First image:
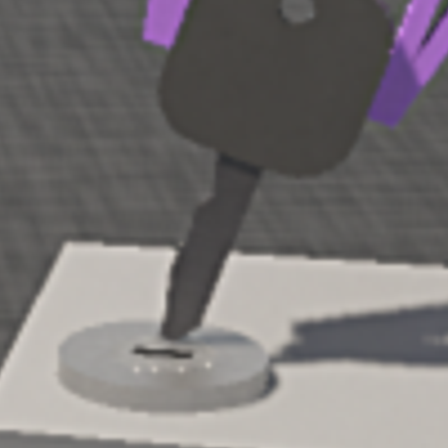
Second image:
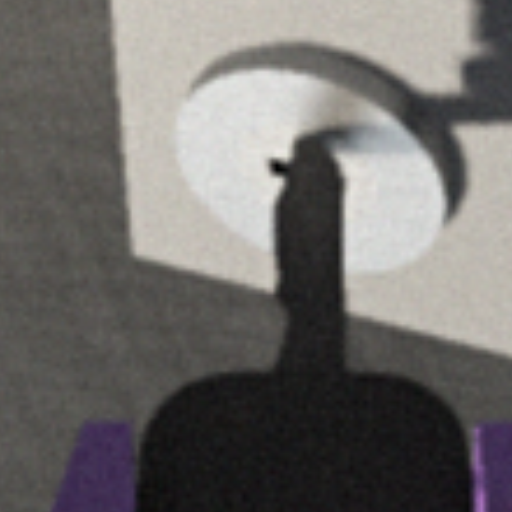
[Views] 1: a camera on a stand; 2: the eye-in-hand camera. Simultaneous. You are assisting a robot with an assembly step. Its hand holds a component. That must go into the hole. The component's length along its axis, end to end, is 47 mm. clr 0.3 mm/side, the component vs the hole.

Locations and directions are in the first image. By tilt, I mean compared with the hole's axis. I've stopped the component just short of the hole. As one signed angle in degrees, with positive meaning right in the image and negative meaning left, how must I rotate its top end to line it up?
-18°
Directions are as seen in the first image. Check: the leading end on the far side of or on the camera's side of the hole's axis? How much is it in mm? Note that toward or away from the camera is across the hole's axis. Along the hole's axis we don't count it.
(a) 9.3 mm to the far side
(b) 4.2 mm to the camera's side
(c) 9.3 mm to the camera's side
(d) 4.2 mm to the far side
d
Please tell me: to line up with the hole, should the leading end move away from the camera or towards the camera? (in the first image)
Towards
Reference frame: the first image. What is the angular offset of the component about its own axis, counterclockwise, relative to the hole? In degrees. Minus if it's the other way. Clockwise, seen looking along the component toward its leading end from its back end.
0
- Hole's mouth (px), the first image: [162, 353]
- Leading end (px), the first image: [166, 337]
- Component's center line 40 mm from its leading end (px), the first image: [290, 26]
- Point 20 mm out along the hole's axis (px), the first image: [168, 191]
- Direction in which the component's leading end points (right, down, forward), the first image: [-0.27, 0.89, 0.36]
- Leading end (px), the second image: [304, 145]
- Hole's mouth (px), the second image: [307, 174]
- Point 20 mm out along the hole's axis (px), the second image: [229, 371]
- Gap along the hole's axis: 0.5 mm
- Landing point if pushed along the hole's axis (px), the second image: [306, 141]
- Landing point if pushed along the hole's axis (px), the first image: [166, 341]
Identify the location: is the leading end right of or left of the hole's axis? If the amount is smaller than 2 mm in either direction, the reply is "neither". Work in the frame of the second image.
neither
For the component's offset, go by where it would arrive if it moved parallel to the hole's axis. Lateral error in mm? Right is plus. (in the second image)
-1.1 mm
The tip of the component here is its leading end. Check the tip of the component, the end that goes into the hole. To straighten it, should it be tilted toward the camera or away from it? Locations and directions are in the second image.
Toward the camera
